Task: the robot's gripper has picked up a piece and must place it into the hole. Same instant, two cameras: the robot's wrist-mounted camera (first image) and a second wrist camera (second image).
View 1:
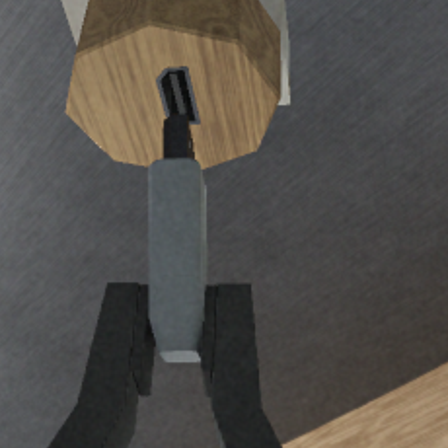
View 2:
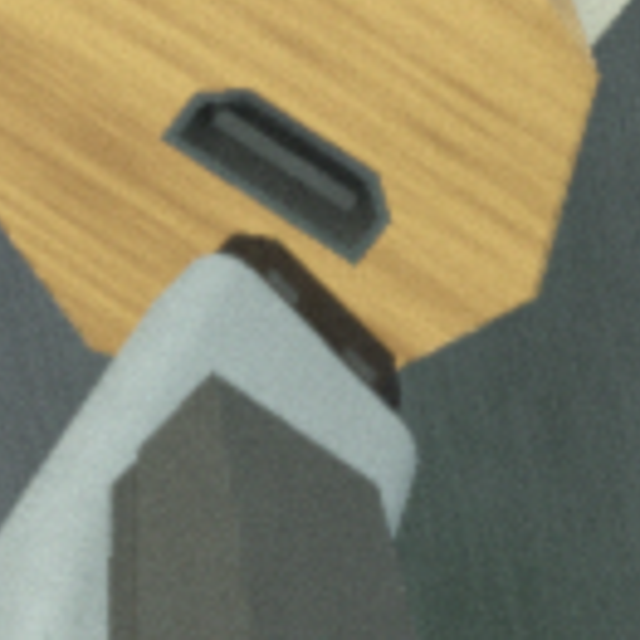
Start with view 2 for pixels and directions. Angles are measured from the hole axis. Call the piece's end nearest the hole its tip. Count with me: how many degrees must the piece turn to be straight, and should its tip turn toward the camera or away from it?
9 degrees, toward the camera.
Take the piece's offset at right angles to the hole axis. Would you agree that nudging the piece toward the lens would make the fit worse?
No
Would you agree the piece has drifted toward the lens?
No
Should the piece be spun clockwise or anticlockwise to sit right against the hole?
anticlockwise
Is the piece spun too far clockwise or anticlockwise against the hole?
clockwise
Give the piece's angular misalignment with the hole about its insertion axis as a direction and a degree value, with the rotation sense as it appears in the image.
clockwise 5 deg
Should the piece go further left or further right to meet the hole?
left
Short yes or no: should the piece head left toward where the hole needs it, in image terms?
Yes
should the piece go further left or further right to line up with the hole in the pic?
further left
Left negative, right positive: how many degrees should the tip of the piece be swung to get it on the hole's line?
-14°
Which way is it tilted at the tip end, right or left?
right
